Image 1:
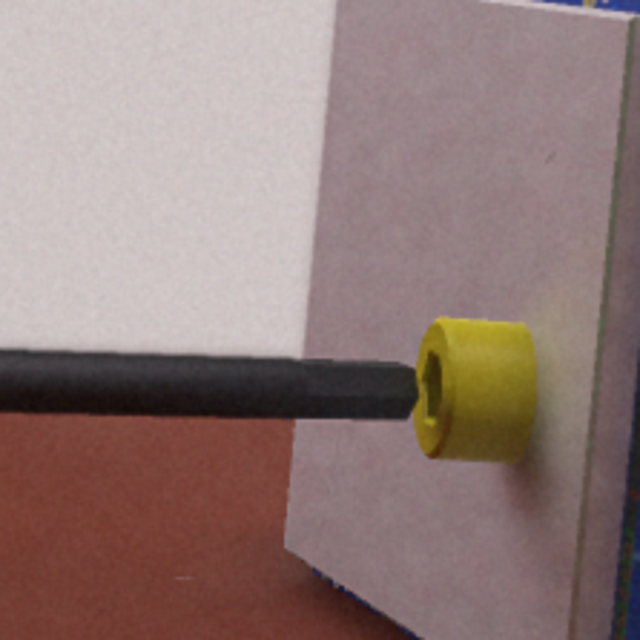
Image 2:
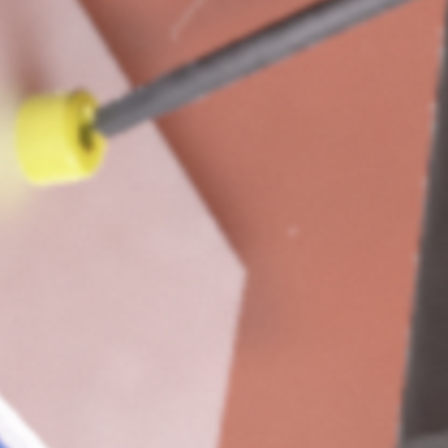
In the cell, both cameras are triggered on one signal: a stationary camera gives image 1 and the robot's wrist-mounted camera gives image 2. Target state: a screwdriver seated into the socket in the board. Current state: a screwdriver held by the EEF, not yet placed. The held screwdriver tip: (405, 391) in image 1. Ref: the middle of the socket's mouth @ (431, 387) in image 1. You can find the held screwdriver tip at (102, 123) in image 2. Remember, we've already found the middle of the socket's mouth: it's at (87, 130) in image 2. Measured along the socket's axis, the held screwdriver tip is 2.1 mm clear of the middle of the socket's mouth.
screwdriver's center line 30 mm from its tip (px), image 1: (51, 381)
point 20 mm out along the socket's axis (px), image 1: (166, 369)
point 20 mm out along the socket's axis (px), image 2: (243, 105)
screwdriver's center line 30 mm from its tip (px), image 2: (298, 31)
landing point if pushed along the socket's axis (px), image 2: (86, 125)
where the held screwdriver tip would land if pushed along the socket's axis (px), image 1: (433, 393)
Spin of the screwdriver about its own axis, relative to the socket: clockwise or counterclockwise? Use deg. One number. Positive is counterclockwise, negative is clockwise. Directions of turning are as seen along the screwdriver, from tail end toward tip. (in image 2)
-4.4
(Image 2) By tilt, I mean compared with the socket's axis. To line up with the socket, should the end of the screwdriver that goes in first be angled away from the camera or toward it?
toward
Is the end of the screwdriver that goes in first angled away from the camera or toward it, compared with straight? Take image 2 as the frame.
away
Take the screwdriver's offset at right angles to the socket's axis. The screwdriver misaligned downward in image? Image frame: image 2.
No
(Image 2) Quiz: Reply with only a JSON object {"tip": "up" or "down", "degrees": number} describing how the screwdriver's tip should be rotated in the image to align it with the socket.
{"tip": "up", "degrees": 12.7}
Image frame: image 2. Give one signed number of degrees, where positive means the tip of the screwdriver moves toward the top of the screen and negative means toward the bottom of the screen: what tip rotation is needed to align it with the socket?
12.7
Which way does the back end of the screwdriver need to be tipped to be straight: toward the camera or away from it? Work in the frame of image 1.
The back end needs to be tipped away from the camera.
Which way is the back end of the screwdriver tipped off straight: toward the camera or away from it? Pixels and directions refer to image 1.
The back end is tipped toward the camera.
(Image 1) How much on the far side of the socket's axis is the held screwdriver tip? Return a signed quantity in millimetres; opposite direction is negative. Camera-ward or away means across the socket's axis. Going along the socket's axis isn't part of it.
-0.5
